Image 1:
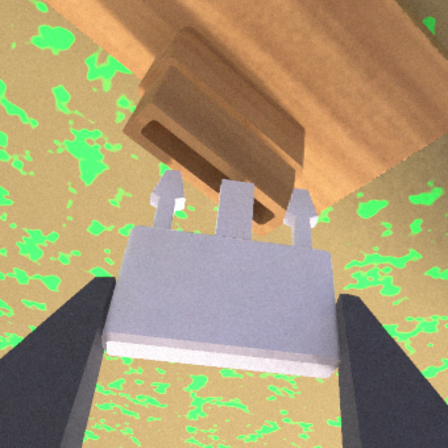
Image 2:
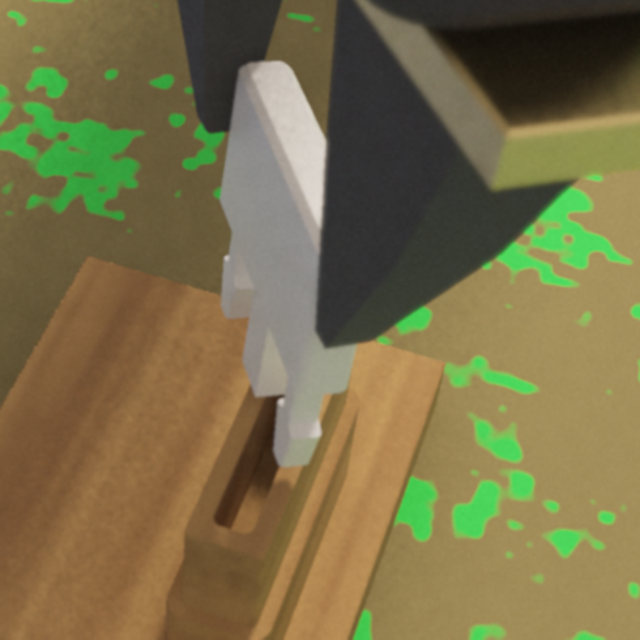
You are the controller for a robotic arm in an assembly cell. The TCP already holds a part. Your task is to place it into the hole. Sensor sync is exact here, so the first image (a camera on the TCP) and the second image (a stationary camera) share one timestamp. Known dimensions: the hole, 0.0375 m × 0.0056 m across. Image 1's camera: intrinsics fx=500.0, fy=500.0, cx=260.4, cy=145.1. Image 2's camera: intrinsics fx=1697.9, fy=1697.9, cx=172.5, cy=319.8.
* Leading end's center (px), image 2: (262, 379)
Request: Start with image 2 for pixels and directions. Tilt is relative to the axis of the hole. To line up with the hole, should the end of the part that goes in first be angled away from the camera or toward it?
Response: away
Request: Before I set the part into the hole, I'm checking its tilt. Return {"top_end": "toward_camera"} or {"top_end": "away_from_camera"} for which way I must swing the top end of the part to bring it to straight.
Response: {"top_end": "toward_camera"}
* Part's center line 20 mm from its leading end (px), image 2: (283, 270)
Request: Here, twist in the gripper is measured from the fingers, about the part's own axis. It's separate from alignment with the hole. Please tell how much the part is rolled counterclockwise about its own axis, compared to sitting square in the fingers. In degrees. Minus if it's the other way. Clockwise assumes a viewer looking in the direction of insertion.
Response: -5.2
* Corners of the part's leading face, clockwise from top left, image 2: (219, 302), (247, 300), (310, 464), (279, 467)
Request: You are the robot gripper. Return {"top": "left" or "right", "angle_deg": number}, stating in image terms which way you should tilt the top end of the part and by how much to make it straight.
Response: {"top": "left", "angle_deg": 3.3}
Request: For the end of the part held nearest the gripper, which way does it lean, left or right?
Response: right
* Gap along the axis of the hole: 1.9 mm
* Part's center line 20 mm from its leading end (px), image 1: (230, 261)
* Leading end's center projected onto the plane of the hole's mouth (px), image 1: (238, 180)
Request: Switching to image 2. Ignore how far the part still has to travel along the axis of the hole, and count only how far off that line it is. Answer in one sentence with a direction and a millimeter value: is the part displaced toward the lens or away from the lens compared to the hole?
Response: It is displaced 5.8 mm away from the lens.
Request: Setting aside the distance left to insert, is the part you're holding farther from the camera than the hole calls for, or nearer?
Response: Farther
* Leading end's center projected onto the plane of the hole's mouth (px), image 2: (261, 388)
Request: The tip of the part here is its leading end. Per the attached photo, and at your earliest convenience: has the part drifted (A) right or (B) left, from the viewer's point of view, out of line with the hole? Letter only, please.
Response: B
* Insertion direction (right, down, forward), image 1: [0.11, -0.59, 0.80]
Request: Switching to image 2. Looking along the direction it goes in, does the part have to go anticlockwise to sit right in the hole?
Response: No
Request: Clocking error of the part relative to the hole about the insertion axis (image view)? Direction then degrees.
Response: CCW 33.3 deg
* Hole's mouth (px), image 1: (211, 176)
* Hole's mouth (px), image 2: (276, 423)
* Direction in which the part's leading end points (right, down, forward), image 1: [0.03, -0.68, 0.73]
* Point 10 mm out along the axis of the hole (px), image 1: (202, 206)
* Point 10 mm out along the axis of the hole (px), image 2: (281, 377)
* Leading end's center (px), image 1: (237, 185)
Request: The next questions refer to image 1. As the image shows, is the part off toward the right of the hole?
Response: Yes
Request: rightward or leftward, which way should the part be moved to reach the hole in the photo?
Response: leftward
